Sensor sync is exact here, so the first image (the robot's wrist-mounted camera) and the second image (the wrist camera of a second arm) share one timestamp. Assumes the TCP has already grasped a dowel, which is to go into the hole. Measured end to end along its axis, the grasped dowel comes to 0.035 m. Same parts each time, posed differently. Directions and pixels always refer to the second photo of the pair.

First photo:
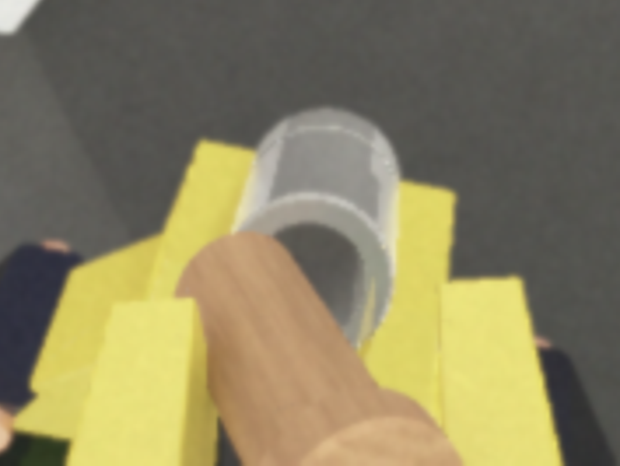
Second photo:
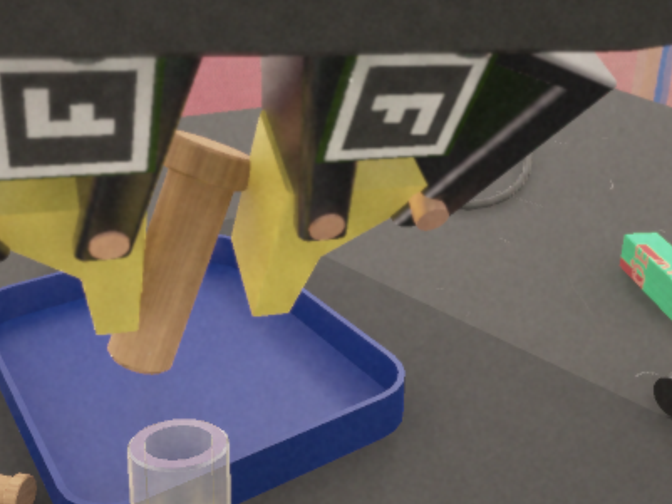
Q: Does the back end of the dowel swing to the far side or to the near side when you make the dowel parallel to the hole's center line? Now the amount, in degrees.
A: Near side, 1 degree

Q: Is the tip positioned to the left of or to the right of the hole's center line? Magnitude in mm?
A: Left, 5.6 mm

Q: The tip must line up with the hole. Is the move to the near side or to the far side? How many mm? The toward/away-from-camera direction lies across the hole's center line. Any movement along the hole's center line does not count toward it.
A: Near side, 4.0 mm

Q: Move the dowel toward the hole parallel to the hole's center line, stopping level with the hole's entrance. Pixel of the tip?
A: [141, 432]

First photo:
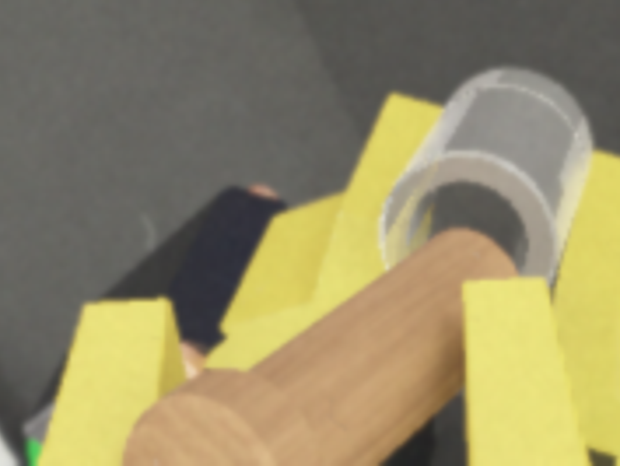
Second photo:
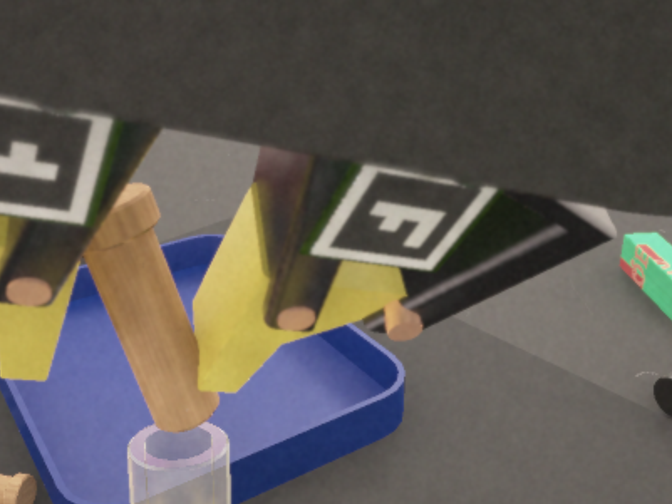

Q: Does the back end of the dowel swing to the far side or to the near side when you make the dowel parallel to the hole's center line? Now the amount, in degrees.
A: Far side, 3 degrees

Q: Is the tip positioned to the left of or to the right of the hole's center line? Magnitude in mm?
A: Right, 1.8 mm

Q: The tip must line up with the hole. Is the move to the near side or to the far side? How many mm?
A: Far side, 1.3 mm

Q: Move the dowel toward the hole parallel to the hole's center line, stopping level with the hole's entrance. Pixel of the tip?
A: [190, 445]

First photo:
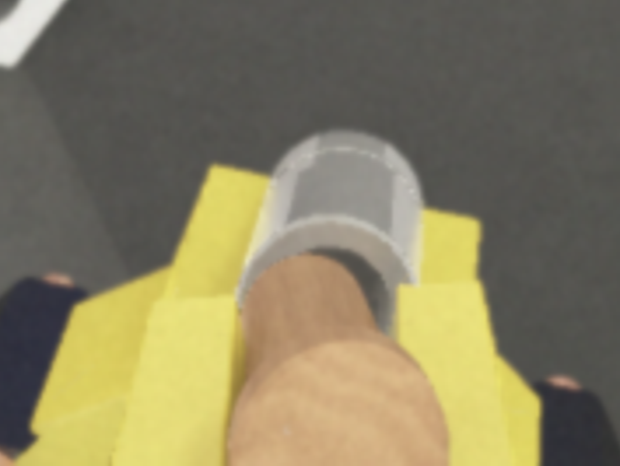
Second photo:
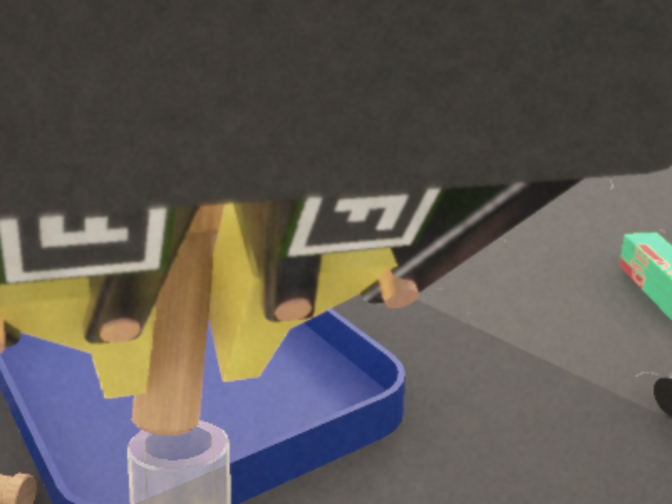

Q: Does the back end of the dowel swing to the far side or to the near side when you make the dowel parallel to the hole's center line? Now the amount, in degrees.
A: Near side, 10 degrees

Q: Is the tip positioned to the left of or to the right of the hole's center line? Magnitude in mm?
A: Left, 1.9 mm

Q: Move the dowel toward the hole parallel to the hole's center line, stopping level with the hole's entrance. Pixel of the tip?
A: [165, 442]
